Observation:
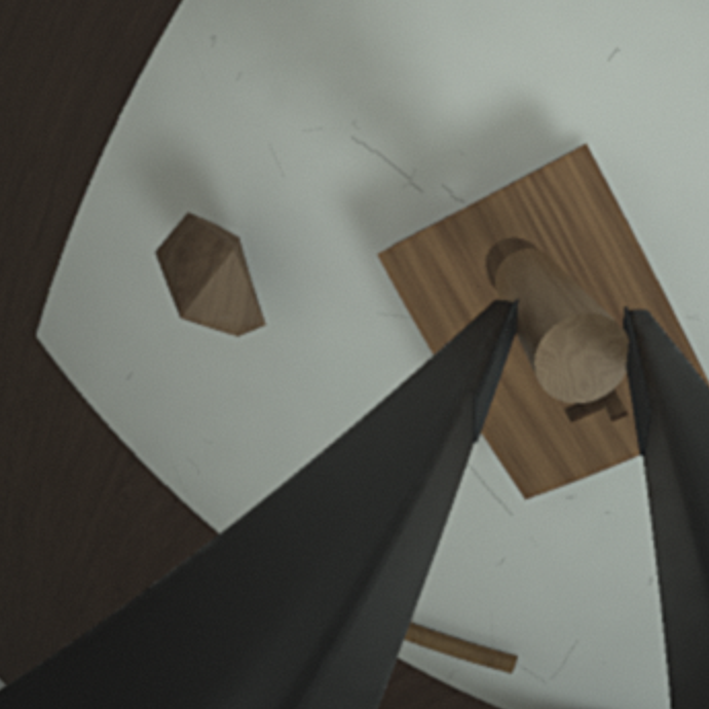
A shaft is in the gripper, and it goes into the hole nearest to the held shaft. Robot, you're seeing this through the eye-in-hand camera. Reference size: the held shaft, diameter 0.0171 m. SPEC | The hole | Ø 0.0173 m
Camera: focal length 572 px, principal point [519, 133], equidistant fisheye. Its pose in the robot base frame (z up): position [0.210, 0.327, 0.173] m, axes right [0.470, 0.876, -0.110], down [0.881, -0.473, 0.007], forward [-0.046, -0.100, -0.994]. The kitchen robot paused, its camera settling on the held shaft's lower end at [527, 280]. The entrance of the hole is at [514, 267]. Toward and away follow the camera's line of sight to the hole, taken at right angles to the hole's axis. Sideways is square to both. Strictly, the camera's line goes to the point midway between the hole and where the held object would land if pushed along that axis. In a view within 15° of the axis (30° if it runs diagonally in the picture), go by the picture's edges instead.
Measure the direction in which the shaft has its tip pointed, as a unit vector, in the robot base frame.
[-0.13, -0.24, -0.96]
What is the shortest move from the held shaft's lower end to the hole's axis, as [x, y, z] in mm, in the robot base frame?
[-2.5, -4.5, 0.0]
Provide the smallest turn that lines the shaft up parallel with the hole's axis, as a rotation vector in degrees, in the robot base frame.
[14, -8, 0]
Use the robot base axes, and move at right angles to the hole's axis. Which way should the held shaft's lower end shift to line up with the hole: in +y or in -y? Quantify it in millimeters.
4 mm -y
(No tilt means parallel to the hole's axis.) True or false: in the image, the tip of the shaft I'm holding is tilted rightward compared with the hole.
False
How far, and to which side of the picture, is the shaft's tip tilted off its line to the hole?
15° to the left
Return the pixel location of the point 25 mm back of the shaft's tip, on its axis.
[548, 310]
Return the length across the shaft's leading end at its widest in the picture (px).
66
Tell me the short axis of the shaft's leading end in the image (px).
62
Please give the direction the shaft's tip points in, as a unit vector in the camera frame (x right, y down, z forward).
[-0.17, -0.01, 0.99]
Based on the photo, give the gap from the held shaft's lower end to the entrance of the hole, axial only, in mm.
14
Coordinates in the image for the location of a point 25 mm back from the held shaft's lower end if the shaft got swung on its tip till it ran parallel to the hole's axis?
[516, 310]
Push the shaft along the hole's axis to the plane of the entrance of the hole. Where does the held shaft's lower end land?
[532, 268]
